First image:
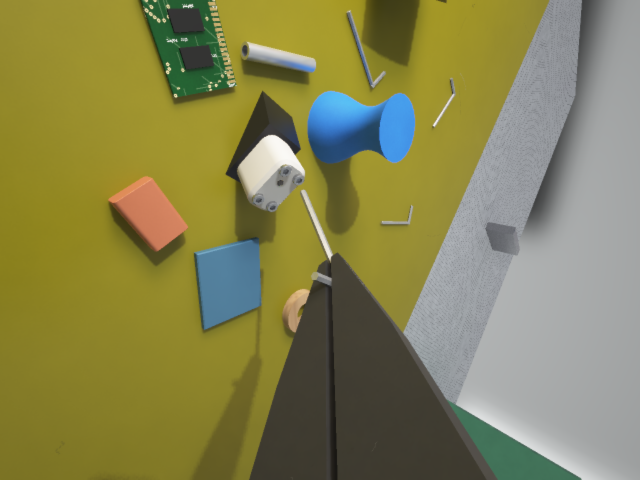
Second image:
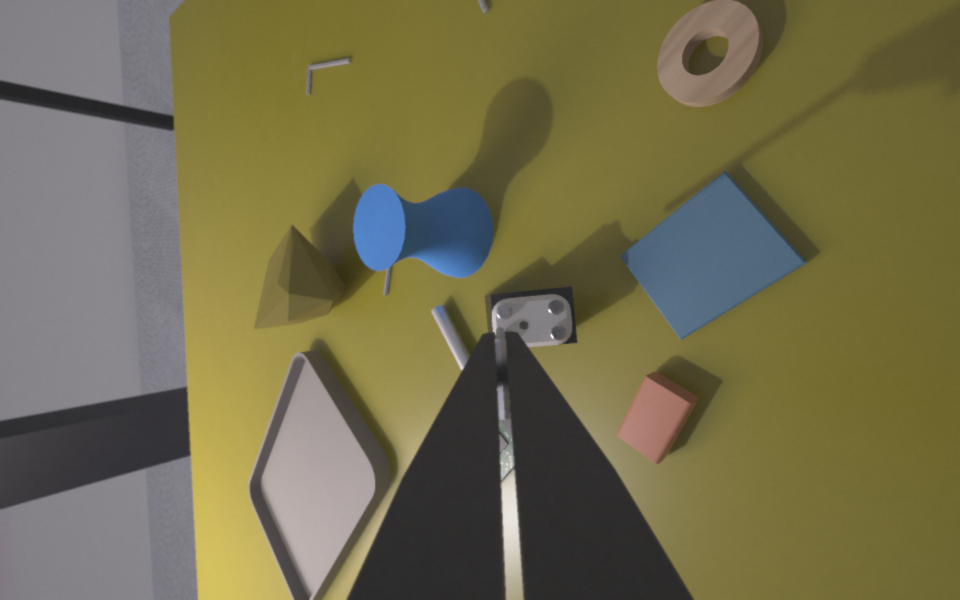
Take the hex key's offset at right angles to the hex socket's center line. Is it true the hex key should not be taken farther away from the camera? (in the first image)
No
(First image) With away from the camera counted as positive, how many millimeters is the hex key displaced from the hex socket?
-2.9 mm
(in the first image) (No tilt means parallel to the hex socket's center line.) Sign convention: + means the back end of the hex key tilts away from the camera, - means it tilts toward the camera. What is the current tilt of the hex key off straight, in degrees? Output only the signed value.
+3
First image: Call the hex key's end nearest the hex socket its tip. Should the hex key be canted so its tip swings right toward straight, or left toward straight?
Left
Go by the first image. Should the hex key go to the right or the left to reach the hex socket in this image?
The left
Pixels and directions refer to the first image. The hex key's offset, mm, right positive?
7.2 mm
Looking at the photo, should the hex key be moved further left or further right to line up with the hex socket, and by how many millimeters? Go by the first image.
Further left, 7.2 mm
